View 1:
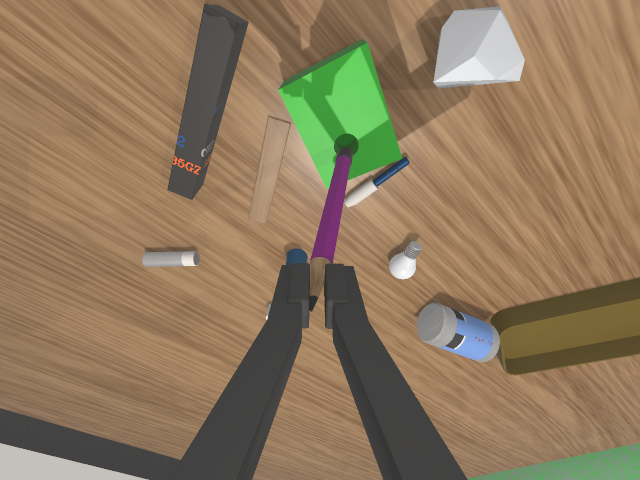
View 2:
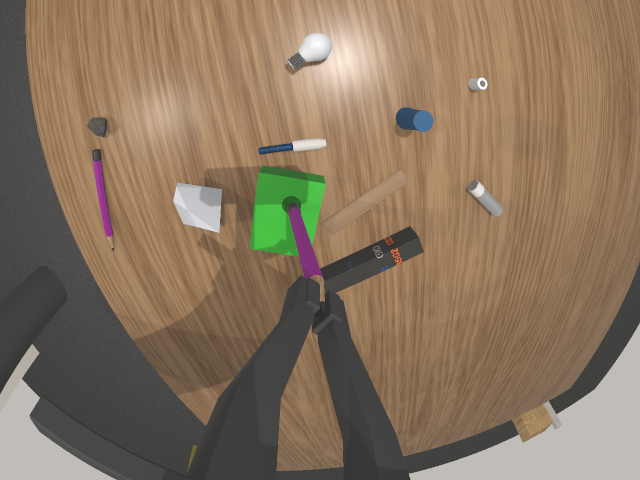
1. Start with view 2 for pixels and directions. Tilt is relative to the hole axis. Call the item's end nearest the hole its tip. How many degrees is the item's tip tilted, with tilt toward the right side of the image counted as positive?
-9°
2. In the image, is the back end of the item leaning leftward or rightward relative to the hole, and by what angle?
Rightward, 9°
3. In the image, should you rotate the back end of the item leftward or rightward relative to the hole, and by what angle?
Leftward, 9°
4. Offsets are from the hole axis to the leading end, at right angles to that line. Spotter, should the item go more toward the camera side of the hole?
No
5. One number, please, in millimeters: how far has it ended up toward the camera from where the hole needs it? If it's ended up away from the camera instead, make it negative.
+1.2 mm
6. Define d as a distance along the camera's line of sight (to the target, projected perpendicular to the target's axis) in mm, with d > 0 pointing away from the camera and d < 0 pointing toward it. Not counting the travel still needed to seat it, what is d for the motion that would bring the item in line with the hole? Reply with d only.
1.2
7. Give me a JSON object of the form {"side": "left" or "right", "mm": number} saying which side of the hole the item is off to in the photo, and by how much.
{"side": "right", "mm": 1.6}
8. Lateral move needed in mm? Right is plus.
-1.6 mm
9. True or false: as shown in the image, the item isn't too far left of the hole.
True
